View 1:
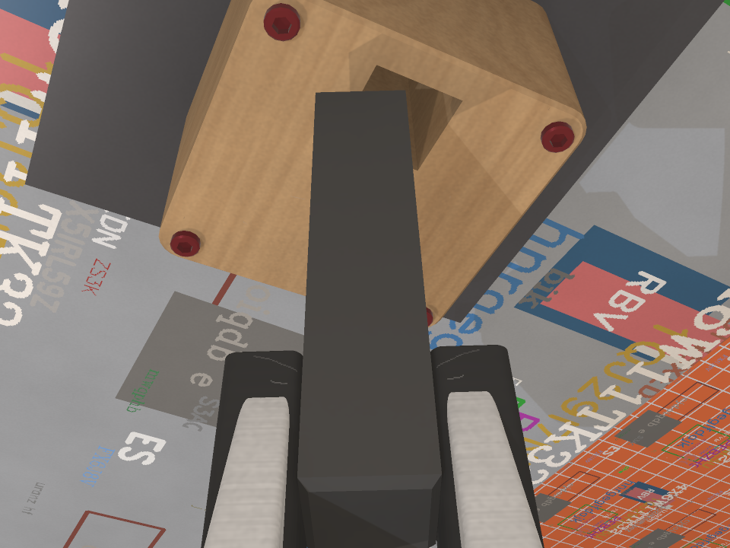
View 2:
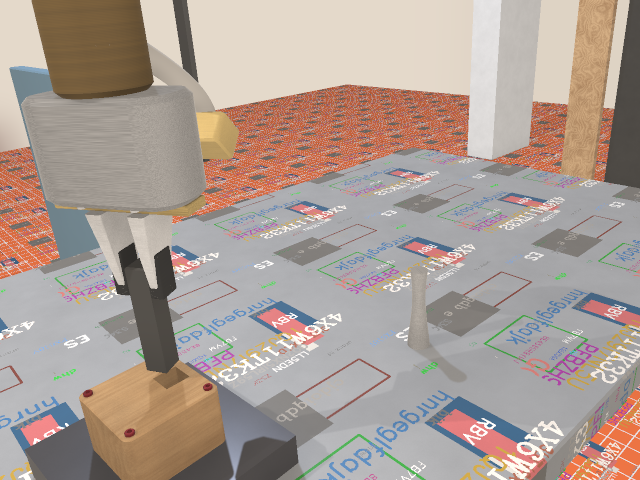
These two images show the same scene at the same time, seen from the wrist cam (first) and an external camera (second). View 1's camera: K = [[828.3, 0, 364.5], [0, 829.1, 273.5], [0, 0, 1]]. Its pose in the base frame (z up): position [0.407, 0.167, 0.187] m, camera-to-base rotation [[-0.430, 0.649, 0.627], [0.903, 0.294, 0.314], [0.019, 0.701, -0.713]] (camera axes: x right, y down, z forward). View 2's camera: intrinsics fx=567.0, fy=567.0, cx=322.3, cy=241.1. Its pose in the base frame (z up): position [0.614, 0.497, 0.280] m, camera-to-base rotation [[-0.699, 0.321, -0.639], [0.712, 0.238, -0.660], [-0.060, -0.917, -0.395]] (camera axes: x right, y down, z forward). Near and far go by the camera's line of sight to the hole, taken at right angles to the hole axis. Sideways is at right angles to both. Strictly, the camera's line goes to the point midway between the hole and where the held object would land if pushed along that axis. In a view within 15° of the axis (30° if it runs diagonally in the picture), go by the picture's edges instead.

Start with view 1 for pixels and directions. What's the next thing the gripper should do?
Twist the held square piece 27 degrees clockwise, as seen from its rear end. Move the held square piece 0.6 cm right and 0.3 cm farther from the camera. Then slide it straight in.
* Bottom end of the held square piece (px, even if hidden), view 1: [361, 125]
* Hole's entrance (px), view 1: [398, 120]
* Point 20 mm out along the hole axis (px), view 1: [404, 192]
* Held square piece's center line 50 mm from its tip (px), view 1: [366, 352]
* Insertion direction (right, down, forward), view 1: [-0.02, -0.70, 0.71]
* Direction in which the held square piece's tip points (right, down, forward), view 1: [-0.02, -0.70, 0.71]
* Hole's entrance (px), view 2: [171, 377]
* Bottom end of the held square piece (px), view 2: [163, 366]
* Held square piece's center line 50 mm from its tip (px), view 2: [149, 297]
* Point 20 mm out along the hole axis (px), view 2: [165, 351]
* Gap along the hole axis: 0.6 cm
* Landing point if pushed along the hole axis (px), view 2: [164, 373]
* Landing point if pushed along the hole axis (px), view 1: [360, 107]
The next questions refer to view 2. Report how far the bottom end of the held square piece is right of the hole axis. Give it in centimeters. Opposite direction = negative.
-0.3
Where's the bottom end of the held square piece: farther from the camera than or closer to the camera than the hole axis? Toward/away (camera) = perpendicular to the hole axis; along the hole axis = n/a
Farther
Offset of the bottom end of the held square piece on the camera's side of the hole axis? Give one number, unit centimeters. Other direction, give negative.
-0.6
